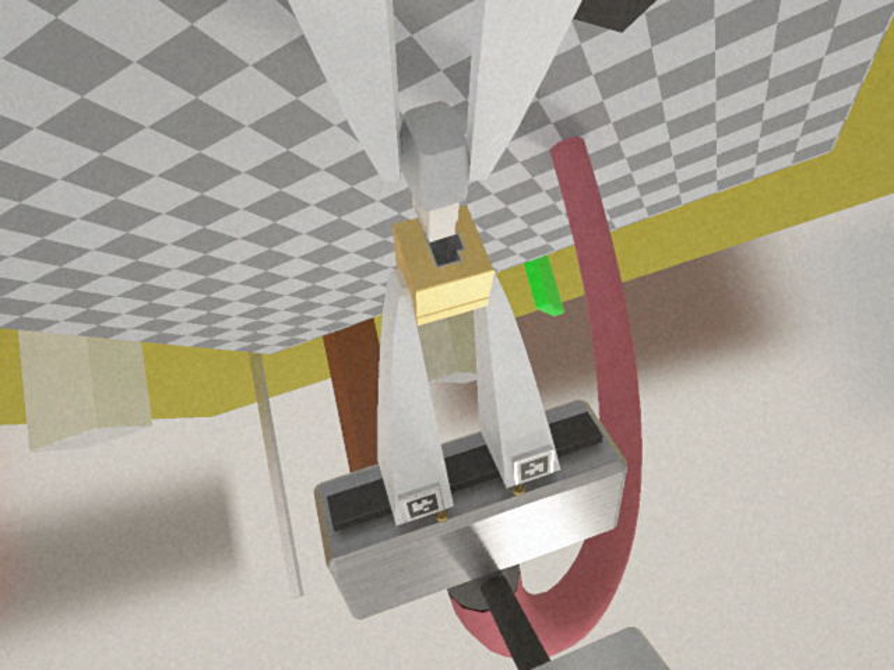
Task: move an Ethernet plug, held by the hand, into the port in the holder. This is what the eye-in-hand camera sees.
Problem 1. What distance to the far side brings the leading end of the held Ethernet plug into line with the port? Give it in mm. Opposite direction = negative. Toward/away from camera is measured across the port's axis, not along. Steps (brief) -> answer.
Tip at [433, 220], port at [442, 246]
Gap along the axis ≈ 23.1 mm
Pushed straight in, it lands at [432, 267]
Its miss has a component of 21.3 px to the near side
Scale that way ≈ 3.0 px/mm
Offset = 21.3 / 3.0 = 7.1 mm
Final answer: 7.1
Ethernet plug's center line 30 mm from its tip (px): [434, 135]
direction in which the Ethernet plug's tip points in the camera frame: [-0.03, 0.41, 0.91]
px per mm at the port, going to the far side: 2.9
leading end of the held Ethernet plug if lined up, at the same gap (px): [444, 197]
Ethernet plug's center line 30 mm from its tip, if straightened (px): [434, 135]
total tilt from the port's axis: 0 deg
